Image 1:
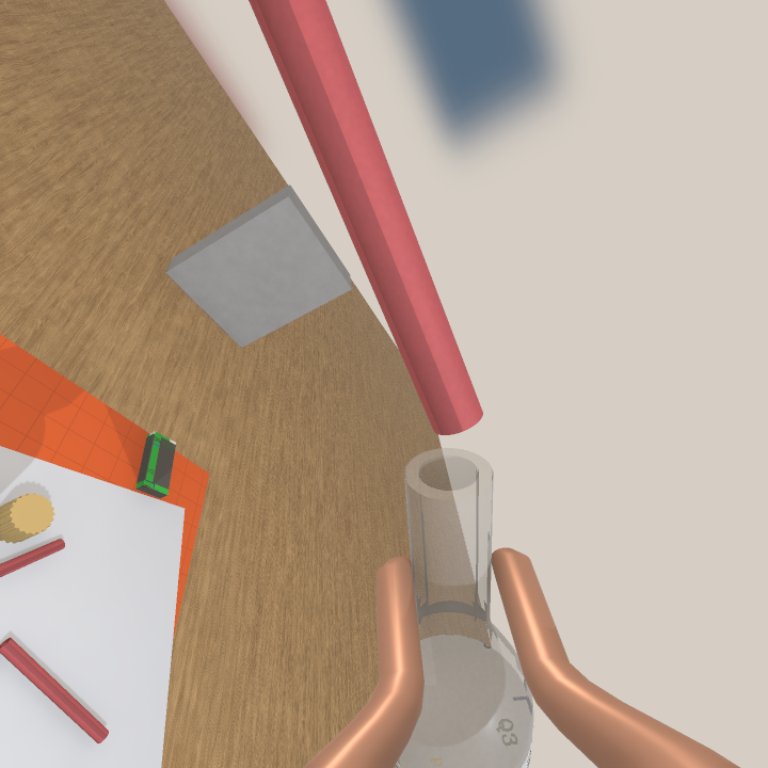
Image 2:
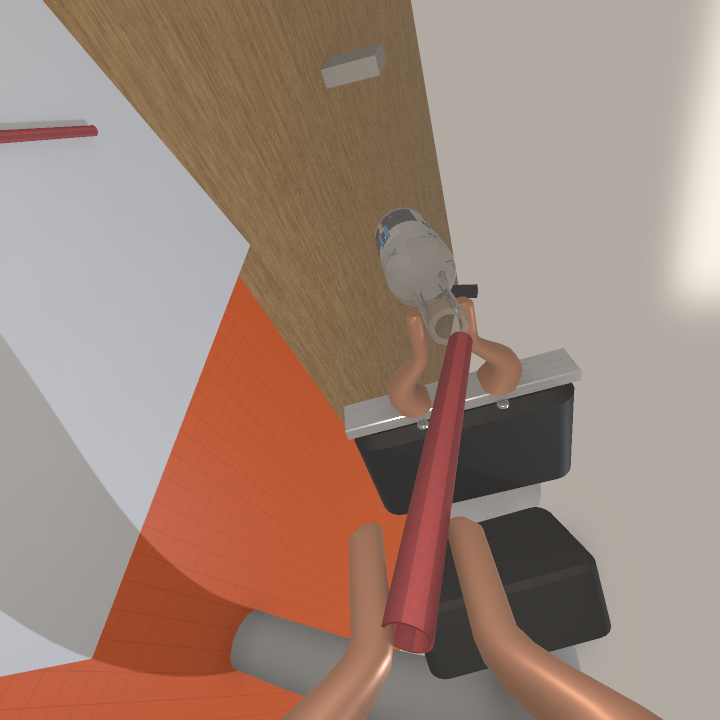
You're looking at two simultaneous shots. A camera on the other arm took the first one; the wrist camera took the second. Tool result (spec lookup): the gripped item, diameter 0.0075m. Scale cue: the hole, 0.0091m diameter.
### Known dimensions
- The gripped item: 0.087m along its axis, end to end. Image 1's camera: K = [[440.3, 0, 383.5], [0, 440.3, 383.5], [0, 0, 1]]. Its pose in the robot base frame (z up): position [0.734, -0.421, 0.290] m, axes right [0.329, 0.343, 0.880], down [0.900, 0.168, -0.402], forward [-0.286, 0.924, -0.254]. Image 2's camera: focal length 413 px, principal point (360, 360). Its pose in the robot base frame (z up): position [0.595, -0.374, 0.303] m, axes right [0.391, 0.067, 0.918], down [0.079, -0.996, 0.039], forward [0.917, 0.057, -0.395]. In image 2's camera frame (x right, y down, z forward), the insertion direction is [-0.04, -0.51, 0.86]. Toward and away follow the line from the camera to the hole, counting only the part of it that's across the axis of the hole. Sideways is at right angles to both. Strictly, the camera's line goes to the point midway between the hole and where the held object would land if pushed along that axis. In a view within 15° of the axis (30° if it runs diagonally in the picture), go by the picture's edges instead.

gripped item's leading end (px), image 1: (457, 420)
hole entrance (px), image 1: (448, 471)
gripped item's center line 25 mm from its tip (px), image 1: (389, 251)
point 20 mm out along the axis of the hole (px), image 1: (445, 348)
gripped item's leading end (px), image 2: (460, 342)
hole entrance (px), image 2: (448, 326)
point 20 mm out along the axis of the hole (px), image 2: (464, 357)
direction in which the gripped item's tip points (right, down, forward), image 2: [0.28, -0.50, 0.82]
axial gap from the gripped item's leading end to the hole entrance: 0.0094 m
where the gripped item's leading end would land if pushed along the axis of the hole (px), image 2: (453, 328)
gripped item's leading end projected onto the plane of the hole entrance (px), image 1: (458, 475)
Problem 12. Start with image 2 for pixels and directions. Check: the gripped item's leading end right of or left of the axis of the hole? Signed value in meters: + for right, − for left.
+0.0011
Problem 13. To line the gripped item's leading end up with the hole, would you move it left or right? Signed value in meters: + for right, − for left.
-0.0011
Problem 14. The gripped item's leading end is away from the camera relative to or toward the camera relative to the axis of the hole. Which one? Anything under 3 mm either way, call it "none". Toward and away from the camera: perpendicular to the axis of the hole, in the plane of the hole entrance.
none
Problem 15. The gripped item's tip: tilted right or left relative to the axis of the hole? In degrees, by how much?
17 degrees right
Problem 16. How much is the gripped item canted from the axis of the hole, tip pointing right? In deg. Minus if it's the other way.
+17
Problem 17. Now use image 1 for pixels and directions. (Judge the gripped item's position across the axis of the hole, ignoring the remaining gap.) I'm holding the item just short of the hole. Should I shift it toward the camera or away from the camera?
I should shift it away from the camera.
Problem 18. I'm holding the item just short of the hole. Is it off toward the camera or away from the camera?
It's off toward the camera.
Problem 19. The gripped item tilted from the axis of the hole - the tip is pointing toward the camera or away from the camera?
toward
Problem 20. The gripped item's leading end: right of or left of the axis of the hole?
right
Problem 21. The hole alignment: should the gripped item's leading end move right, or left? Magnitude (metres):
0.0015 m left
